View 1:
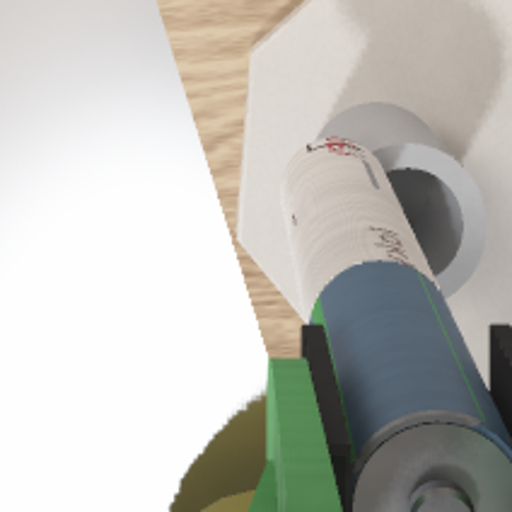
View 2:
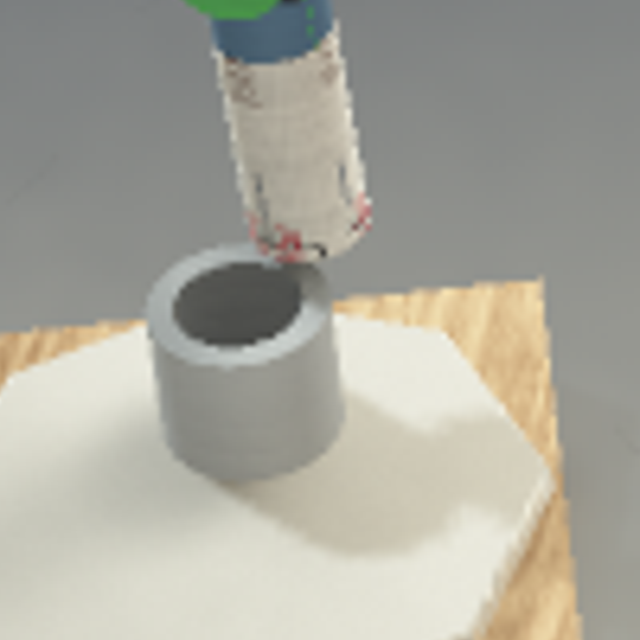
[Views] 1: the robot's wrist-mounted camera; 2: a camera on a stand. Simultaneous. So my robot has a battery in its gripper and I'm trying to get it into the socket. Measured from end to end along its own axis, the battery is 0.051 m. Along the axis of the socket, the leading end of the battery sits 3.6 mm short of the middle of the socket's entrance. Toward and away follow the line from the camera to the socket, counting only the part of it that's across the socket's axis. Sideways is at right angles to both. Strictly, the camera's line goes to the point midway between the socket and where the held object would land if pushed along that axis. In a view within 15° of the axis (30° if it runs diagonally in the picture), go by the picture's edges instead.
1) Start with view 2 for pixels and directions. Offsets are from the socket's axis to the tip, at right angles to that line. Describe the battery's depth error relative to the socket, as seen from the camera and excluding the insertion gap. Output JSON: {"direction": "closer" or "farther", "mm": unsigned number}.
{"direction": "farther", "mm": 7.9}
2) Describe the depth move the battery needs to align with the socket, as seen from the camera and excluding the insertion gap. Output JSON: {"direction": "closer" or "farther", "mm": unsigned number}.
{"direction": "closer", "mm": 7.9}
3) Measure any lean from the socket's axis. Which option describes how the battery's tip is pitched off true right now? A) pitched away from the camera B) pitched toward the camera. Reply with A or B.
B
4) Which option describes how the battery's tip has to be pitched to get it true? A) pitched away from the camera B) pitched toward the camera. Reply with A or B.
A
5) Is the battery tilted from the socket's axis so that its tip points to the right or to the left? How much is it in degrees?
right, 3°
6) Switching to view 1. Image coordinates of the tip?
(333,190)
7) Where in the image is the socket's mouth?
(407,225)
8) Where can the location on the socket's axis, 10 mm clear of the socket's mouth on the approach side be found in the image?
(429,262)
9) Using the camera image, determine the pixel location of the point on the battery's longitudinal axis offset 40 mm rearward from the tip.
(406,411)
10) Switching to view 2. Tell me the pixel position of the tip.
(310,228)
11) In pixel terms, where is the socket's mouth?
(237,304)
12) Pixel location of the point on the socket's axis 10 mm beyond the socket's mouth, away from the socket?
(228,240)
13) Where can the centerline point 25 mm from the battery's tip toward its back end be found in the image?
(278,58)
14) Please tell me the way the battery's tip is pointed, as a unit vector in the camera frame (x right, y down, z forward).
[0.15, 0.81, 0.57]
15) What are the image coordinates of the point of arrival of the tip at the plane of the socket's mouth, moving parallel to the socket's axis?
(313,251)
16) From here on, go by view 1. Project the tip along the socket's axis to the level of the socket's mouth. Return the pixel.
(328,179)
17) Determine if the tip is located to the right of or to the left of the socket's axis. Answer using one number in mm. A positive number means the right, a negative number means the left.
-6.6
